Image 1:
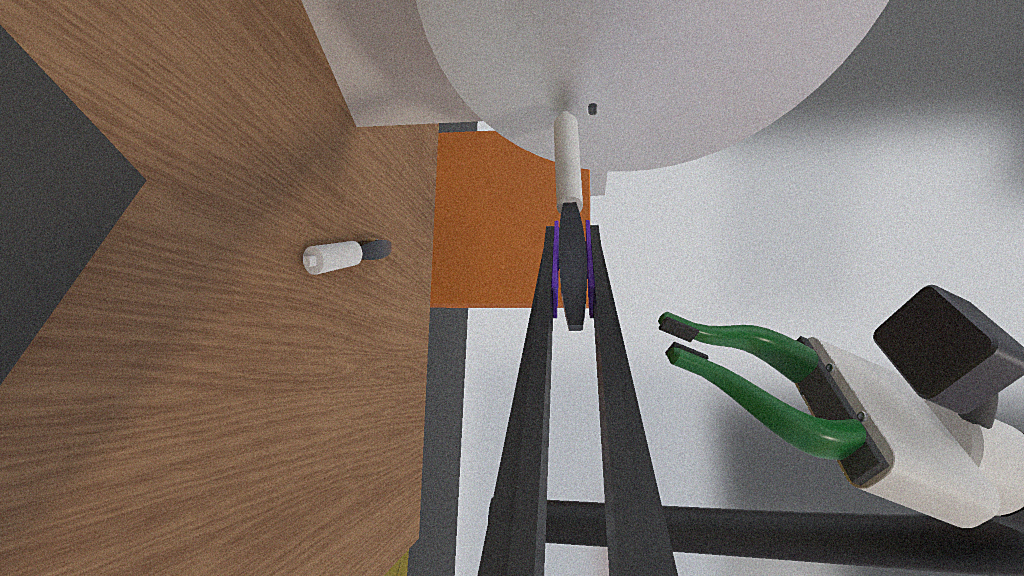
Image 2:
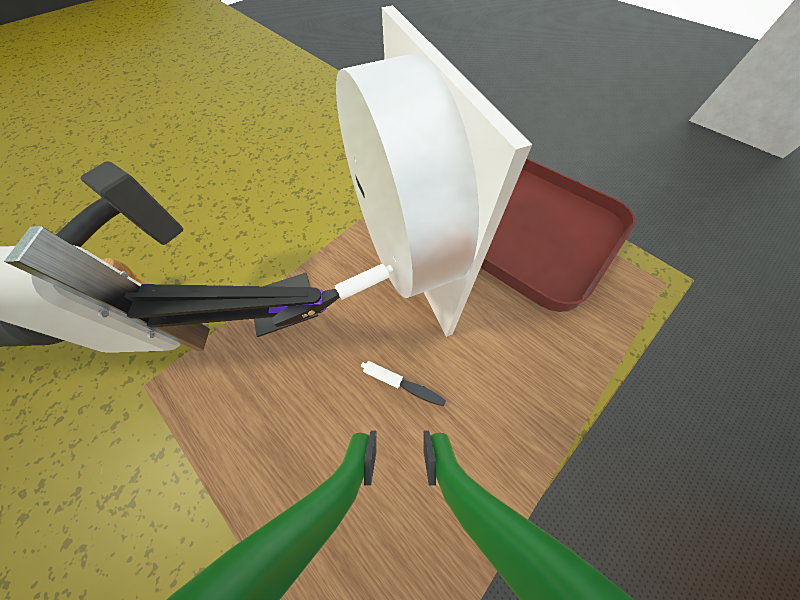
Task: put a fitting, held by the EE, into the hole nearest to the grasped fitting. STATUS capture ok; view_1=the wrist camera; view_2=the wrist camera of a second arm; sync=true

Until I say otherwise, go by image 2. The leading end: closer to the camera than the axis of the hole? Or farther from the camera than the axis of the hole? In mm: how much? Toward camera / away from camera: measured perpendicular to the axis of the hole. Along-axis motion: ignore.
farther, 8.2 mm
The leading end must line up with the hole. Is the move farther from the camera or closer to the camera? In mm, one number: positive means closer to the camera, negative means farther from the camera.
8.2
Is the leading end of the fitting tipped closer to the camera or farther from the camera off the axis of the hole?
farther
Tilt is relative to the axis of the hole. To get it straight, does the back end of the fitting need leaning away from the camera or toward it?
Away from the camera
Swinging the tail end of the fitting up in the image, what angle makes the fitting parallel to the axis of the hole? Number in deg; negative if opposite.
6
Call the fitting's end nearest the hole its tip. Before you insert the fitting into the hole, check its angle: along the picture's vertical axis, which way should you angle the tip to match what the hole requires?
Down
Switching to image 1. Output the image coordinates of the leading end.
[565, 115]
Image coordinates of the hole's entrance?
[592, 109]
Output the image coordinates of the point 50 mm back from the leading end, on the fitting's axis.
[570, 230]
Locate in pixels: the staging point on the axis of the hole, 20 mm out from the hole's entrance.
[593, 145]
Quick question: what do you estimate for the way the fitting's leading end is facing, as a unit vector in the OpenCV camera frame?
[0.01, -0.90, 0.44]
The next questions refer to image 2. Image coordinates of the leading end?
[391, 267]
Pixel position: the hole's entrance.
[394, 258]
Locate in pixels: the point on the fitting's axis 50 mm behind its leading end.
[324, 299]
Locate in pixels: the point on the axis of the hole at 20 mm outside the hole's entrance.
[366, 267]
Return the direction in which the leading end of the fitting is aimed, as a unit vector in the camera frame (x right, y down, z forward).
[0.86, -0.44, 0.26]
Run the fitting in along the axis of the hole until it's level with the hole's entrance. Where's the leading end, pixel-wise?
[394, 266]
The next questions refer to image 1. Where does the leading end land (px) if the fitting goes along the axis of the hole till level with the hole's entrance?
[565, 111]
